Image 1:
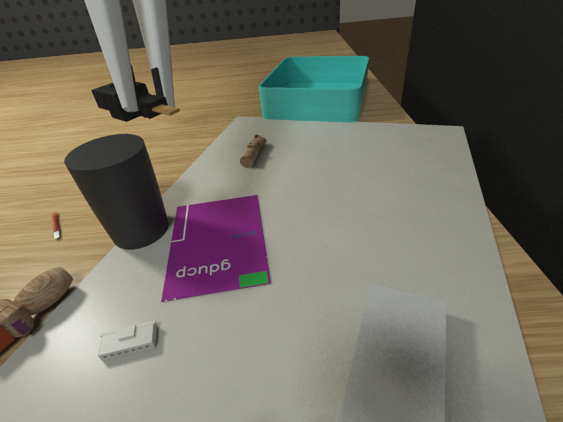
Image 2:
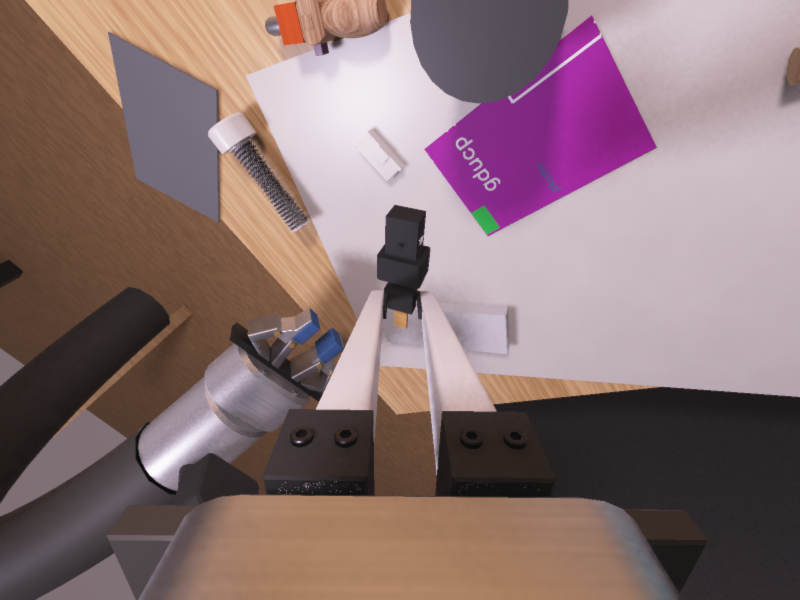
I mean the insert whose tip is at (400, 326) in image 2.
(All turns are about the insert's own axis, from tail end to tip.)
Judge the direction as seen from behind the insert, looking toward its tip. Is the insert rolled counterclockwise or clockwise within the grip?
Clockwise
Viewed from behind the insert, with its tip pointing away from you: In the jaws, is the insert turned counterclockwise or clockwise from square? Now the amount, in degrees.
Clockwise, 19°
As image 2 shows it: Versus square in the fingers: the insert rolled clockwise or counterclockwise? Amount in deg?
Clockwise, 19°
